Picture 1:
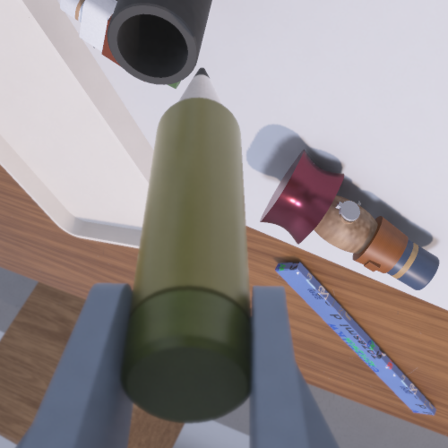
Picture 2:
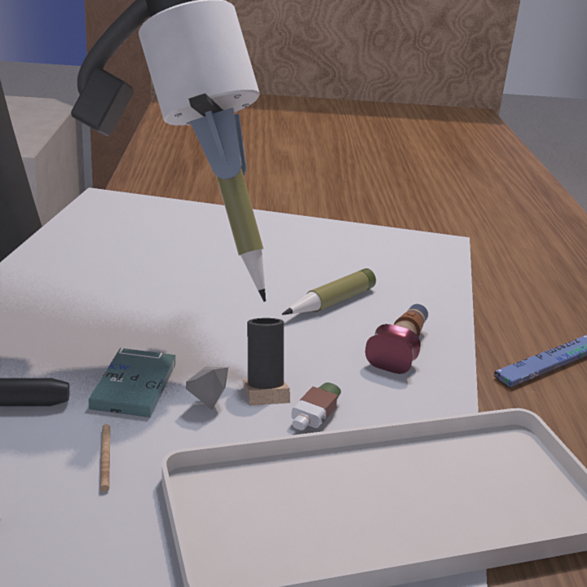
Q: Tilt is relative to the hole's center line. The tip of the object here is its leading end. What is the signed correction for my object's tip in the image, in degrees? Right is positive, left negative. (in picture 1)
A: 3°

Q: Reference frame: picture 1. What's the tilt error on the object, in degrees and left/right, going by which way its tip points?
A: 3° left

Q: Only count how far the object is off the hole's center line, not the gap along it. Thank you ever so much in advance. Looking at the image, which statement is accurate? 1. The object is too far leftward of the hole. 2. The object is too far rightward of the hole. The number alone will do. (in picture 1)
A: 2

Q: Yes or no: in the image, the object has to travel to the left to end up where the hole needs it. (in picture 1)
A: Yes

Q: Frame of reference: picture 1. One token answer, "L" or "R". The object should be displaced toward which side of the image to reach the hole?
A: L

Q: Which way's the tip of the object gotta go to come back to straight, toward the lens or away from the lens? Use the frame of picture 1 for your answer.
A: Toward

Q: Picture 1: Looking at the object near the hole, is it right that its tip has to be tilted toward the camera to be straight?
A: Yes

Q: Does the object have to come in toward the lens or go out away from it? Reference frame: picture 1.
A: out

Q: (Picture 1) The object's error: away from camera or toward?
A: Toward the camera.

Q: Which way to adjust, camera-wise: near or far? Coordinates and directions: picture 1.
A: Far.
